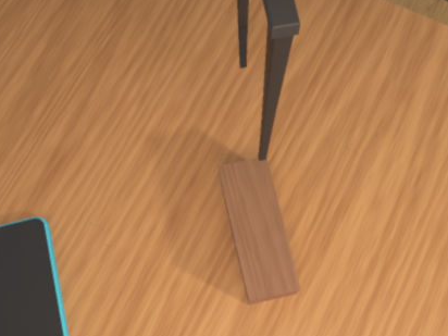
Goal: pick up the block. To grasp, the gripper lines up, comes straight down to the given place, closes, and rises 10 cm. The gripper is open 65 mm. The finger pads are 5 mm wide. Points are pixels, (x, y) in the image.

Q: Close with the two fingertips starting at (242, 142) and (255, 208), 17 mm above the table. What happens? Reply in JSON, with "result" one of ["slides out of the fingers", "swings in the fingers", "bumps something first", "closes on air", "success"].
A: {"result": "bumps something first"}
